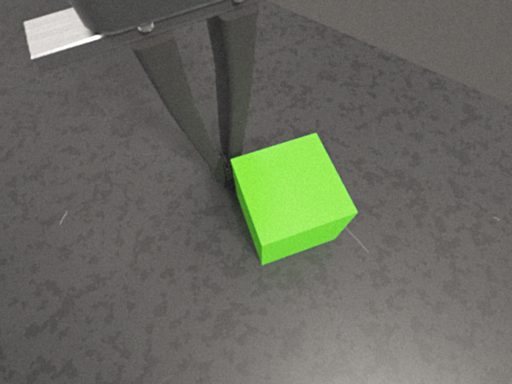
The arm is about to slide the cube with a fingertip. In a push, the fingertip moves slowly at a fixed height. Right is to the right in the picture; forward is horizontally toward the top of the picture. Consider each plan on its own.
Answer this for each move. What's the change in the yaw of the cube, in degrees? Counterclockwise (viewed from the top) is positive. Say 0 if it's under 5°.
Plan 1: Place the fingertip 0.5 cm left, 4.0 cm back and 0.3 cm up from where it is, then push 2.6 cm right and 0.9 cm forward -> -11
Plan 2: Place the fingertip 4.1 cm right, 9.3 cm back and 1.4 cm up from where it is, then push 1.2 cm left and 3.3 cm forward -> -15
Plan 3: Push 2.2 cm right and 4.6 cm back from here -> 34
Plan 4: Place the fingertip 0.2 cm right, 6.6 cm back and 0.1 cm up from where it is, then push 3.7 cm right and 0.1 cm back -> 36
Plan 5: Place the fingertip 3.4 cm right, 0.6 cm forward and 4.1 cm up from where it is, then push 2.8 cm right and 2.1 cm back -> -30
